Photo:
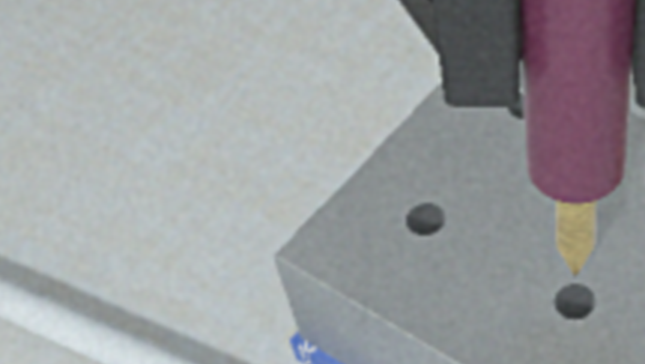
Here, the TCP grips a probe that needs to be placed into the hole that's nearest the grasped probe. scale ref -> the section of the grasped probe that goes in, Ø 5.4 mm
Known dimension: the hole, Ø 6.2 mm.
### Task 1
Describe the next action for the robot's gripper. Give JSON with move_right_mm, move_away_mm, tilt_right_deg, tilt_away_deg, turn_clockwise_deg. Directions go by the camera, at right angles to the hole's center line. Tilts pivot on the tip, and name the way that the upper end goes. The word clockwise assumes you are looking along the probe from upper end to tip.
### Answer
{"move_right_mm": 0.0, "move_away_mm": 0.3, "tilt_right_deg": 0, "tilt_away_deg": 0, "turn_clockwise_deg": 0}
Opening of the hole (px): (575, 301)
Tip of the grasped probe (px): (575, 273)
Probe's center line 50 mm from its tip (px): (577, 30)
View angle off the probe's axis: 32°
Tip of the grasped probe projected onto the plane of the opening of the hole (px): (575, 303)
